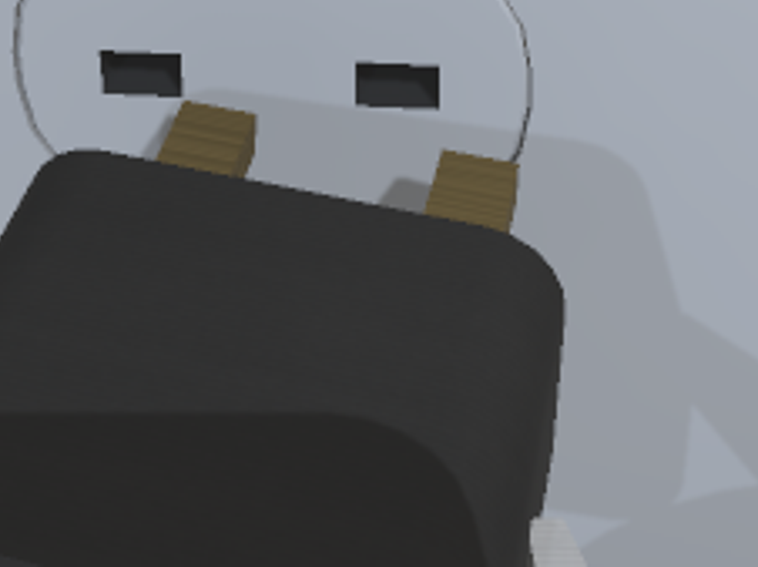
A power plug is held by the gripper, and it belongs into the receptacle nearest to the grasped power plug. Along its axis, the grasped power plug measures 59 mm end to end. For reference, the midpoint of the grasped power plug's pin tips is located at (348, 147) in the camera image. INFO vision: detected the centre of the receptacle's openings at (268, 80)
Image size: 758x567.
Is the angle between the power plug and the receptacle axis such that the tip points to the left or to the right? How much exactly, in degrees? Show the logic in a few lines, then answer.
Tip at (348, 147)
30 mm back along its center line: (255, 410)
If it were straight, that would be at (321, 445)
The difference has a component of 70.6 px to the left
At about 14.33 px/mm, that's 70.6 / 14.33 = 4.9 mm
Its rear end leans asin(4.9 / 30) = 9° that way, so its tip points to the right
Answer: 9° right

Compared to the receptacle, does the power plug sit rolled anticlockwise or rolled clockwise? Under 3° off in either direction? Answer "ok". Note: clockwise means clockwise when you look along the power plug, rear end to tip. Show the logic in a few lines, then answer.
Across its tip, its midline runs from (185, 116) to (518, 179)
Matched to the receptacle, that would run from (185, 121) to (519, 174)
So it's rolled about 2° clockwise
Answer: ok

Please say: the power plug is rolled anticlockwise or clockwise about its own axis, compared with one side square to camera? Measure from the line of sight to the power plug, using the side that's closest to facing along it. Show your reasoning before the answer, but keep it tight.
Across its tip, its midline runs from (185, 116) to (518, 179)
Square to the camera, that would run from (190, 83) to (511, 212)
So it's rolled about 14° anticlockwise
Answer: Anticlockwise

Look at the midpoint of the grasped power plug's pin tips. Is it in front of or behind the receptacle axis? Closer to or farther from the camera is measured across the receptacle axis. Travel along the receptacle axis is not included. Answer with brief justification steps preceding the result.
Tip at (348, 147), receptacle at (268, 80)
Gap along the axis ≈ 5.2 mm
Pushed straight in, it lands at (352, 104)
Its miss has a component of 12.5 px away from the viewer
Scale that way ≈ 9.09 px/mm
Offset = 12.5 / 9.09 = 1.4 mm
Answer: Behind

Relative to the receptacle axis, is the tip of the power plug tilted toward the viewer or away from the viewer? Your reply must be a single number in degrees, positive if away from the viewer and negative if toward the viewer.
4

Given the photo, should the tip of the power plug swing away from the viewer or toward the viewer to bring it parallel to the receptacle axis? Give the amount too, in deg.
4° toward

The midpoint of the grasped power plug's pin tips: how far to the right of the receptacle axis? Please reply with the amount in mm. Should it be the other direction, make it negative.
7.3

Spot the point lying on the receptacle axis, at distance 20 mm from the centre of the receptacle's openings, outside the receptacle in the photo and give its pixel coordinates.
(243, 254)
